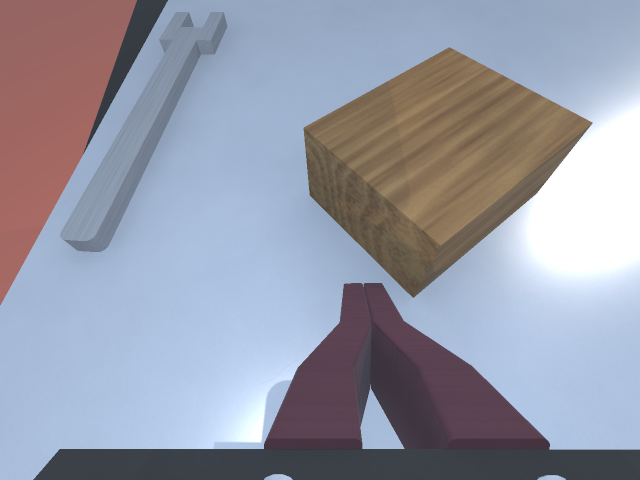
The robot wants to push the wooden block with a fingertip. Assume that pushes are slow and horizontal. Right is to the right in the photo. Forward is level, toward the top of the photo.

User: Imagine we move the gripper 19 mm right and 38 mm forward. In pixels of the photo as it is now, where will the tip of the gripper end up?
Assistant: (407, 213)

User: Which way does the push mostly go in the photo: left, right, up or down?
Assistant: up

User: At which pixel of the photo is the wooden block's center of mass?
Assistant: (432, 164)

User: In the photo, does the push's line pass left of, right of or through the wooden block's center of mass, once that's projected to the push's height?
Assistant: Through it

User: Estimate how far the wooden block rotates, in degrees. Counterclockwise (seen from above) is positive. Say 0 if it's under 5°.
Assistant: 0

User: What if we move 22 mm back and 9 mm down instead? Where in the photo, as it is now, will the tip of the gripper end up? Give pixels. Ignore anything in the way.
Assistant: (365, 393)

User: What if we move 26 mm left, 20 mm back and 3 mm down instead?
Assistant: (278, 381)

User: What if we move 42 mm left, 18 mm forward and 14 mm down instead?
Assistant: (247, 282)
